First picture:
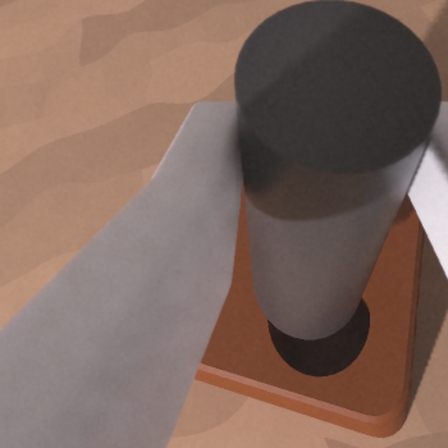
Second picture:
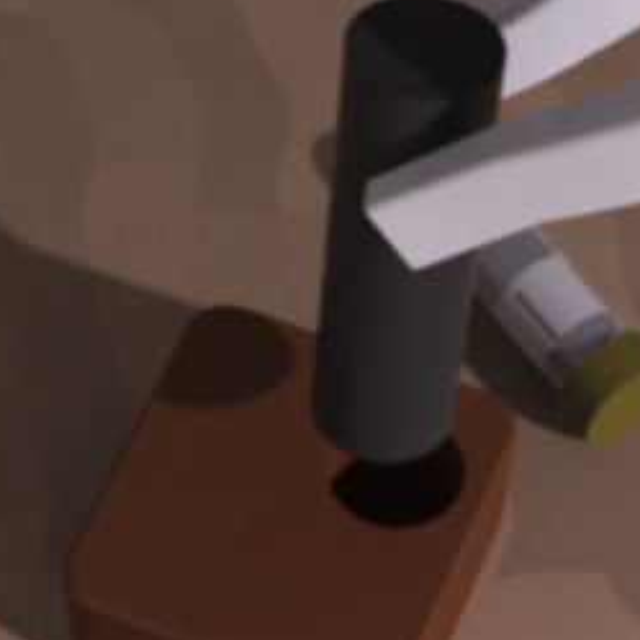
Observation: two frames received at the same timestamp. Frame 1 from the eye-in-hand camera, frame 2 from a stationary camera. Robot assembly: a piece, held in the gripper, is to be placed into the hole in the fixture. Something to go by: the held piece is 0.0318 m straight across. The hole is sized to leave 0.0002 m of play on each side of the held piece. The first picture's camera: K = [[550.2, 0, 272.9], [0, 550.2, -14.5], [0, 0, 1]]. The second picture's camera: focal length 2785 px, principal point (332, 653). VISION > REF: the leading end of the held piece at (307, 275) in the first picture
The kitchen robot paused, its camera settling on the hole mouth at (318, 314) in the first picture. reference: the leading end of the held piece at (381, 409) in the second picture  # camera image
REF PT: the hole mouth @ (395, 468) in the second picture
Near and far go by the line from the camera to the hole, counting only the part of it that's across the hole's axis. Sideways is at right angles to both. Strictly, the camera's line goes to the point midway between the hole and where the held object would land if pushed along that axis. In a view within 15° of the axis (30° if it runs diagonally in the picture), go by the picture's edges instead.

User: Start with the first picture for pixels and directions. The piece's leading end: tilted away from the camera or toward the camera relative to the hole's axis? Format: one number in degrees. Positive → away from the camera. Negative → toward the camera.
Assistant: 5
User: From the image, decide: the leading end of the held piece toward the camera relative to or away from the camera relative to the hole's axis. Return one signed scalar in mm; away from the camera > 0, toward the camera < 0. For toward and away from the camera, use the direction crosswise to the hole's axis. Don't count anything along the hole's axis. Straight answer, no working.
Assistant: 4.0
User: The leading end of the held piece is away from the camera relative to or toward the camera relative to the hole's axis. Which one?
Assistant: away
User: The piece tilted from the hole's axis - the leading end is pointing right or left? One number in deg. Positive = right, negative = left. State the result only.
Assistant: -9
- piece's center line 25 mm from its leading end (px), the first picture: (311, 245)
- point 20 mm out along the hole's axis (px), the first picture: (309, 296)
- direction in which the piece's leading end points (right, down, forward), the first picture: [0.00, 0.69, 0.73]
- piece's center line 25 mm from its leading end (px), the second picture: (391, 328)
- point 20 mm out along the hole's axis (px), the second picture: (400, 420)
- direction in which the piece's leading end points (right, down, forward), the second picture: [-0.07, 0.62, 0.78]
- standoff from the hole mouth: 23.7 mm
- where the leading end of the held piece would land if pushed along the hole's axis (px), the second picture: (376, 466)
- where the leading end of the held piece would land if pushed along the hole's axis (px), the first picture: (317, 299)
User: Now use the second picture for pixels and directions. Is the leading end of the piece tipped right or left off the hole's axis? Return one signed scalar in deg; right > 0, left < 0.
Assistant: -1
